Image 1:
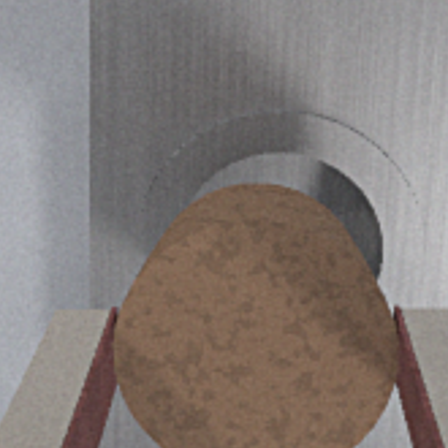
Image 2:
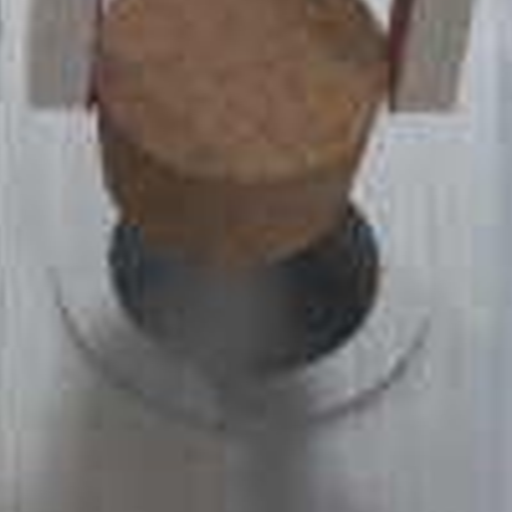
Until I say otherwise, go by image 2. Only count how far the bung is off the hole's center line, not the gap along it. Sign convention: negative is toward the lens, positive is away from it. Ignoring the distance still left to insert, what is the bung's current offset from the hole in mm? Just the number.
2
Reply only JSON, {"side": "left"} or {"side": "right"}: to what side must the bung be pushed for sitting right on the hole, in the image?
{"side": "right"}
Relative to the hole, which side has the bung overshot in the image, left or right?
Left
